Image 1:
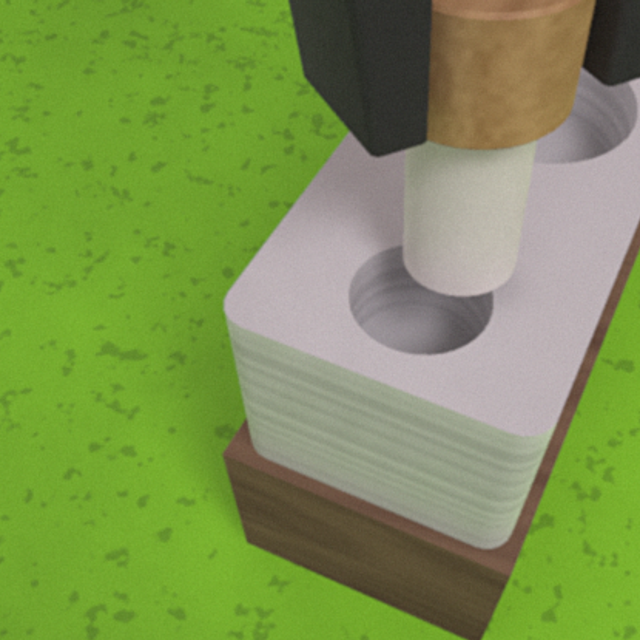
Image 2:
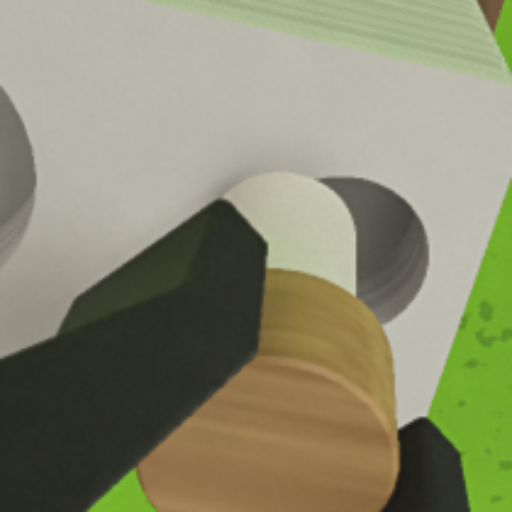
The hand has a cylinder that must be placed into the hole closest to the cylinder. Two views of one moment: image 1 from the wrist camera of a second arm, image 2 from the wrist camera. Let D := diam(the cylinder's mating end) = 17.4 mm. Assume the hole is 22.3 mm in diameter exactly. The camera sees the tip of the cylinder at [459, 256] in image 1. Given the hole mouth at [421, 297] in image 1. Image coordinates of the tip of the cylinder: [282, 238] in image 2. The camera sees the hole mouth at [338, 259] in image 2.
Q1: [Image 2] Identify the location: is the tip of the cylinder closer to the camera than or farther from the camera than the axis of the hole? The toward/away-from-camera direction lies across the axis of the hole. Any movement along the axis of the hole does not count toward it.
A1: closer
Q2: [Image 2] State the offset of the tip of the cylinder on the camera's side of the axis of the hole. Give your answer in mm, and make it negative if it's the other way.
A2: +5
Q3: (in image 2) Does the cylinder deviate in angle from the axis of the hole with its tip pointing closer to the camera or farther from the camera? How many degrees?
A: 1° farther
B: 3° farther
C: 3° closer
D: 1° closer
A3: C
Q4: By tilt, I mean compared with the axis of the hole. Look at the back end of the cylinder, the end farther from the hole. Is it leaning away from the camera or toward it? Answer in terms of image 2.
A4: Away
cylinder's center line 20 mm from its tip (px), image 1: [470, 137]
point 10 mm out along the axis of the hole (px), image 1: [426, 248]
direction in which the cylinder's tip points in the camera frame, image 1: [-0.02, 0.57, 0.82]
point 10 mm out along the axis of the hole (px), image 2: [344, 301]
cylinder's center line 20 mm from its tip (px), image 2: [275, 334]
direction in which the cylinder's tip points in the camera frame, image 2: [0.00, -0.60, 0.80]
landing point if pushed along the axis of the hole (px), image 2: [281, 227]
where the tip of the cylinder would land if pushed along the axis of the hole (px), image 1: [457, 269]
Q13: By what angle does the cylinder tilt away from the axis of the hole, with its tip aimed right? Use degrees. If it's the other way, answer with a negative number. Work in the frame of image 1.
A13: +3
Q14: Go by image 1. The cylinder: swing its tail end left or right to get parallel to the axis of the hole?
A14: right
